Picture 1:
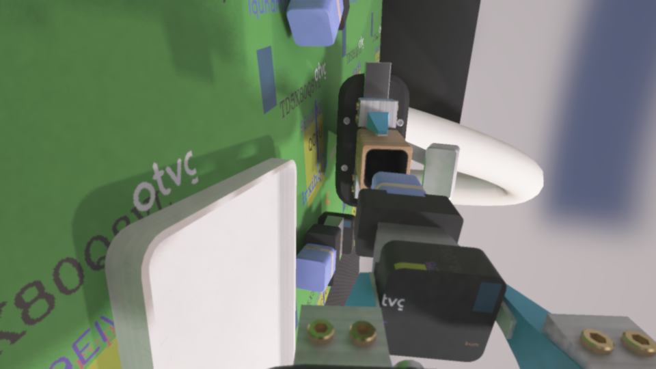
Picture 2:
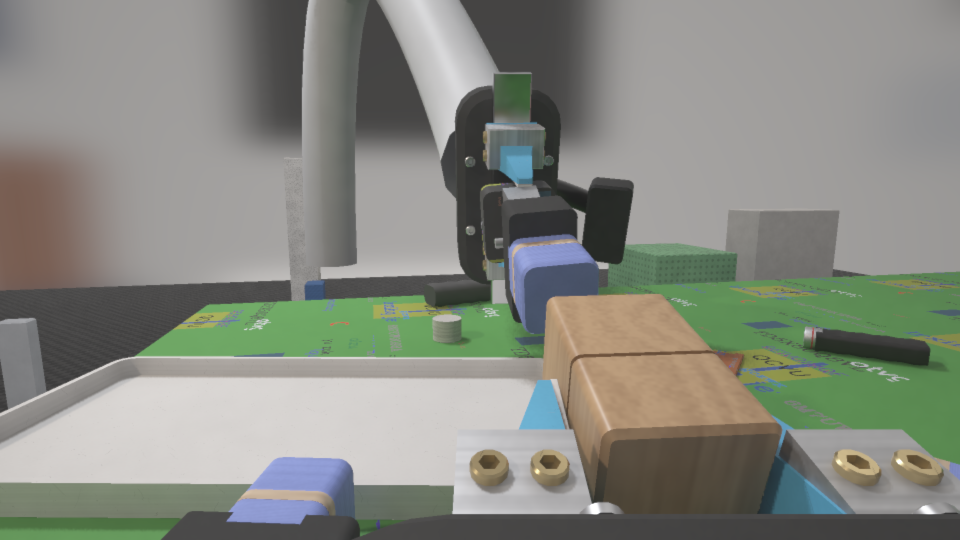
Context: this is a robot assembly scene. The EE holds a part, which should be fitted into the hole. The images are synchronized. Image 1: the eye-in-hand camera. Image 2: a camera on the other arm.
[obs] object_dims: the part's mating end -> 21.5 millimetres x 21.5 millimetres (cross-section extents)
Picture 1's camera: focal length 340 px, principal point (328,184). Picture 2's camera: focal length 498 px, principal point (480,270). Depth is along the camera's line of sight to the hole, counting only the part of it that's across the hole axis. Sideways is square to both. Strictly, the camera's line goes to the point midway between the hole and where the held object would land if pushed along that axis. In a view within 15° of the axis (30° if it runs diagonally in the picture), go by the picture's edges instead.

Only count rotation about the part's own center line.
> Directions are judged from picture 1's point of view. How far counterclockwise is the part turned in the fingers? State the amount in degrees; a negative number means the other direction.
-4
